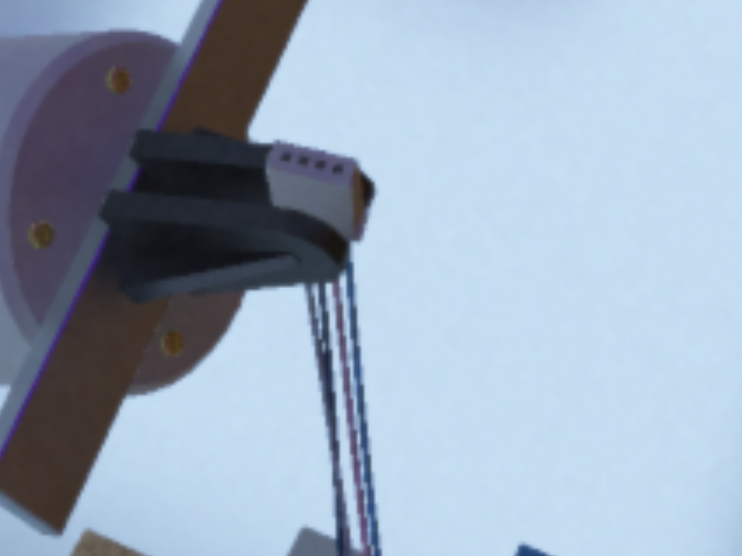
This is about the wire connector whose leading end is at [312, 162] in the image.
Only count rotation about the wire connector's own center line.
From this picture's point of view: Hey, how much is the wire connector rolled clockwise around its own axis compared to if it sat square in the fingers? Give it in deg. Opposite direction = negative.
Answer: -4
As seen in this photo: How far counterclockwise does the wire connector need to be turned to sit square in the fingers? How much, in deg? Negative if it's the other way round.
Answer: -4
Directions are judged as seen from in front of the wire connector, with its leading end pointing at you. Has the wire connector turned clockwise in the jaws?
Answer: no
